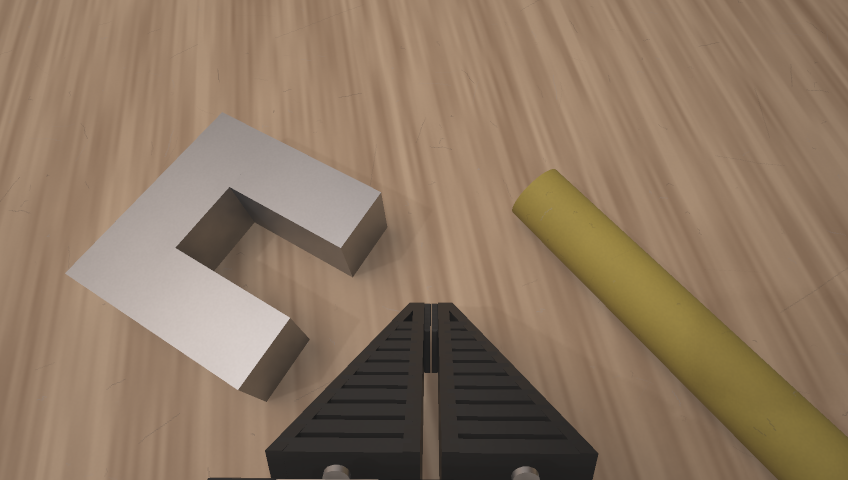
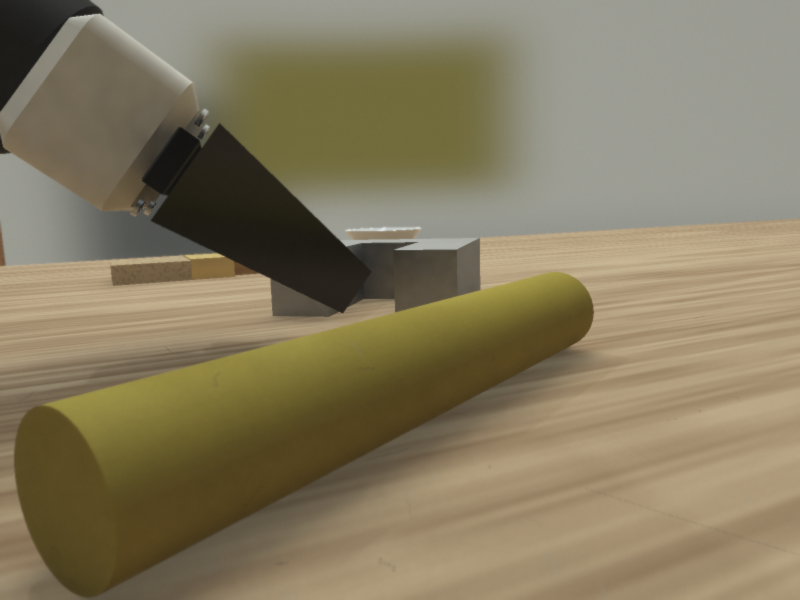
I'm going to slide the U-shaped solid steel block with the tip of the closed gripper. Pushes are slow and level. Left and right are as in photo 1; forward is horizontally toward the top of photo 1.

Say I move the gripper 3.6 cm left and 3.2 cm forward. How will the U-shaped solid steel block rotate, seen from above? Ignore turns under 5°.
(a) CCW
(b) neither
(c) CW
a

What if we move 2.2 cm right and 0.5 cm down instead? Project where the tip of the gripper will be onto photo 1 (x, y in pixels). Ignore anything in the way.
(496, 328)

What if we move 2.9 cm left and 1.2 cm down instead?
(347, 333)
